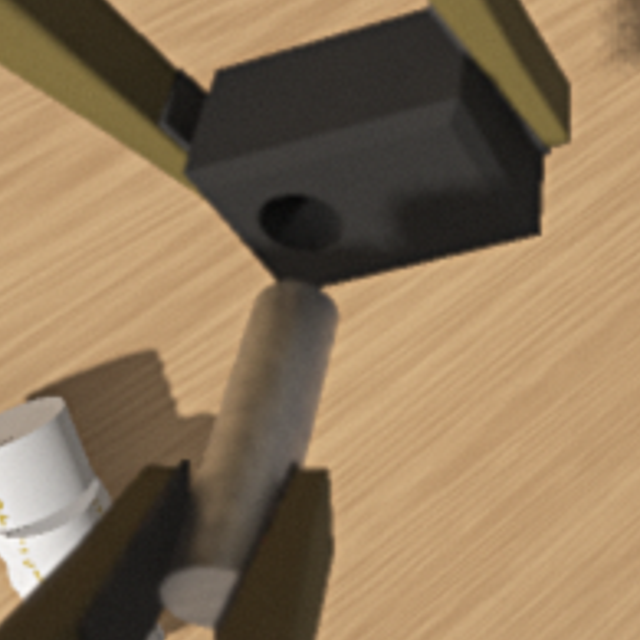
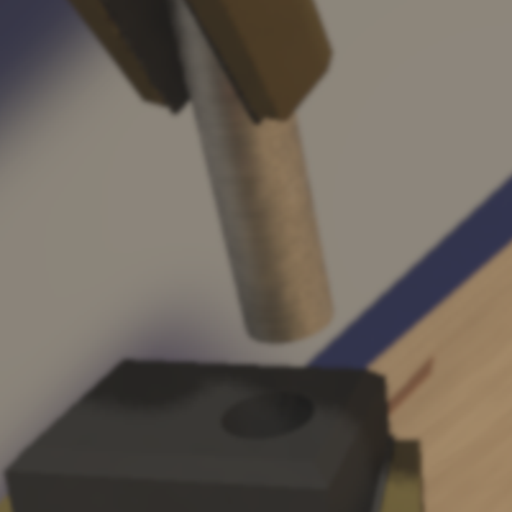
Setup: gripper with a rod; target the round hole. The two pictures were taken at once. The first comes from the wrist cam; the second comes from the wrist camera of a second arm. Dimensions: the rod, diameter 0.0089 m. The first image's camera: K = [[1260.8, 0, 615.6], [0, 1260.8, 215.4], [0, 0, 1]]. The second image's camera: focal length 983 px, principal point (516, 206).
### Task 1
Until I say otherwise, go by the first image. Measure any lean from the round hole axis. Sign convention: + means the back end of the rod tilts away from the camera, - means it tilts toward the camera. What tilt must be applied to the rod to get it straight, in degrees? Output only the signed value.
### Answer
+8
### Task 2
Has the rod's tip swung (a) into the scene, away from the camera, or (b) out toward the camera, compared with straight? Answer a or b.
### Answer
a
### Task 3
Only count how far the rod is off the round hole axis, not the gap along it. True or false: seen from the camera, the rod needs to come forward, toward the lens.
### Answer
True
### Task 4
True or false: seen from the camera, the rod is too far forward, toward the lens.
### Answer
False
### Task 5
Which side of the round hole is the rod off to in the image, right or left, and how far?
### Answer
Right, 1.5 mm
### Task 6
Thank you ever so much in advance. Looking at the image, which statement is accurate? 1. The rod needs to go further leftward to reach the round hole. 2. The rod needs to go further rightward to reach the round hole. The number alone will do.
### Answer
1
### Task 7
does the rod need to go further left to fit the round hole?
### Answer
yes
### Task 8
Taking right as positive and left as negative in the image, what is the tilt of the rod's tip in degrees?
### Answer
3°
